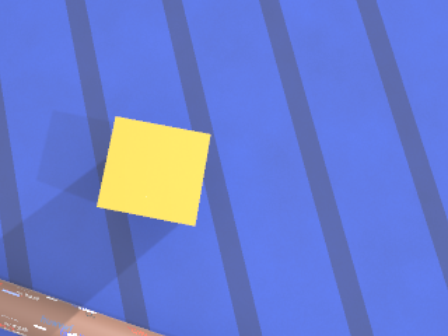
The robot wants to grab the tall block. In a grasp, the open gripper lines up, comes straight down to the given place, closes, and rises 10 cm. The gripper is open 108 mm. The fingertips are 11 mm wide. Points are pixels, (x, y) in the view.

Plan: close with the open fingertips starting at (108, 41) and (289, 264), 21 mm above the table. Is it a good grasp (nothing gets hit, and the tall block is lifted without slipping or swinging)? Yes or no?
No
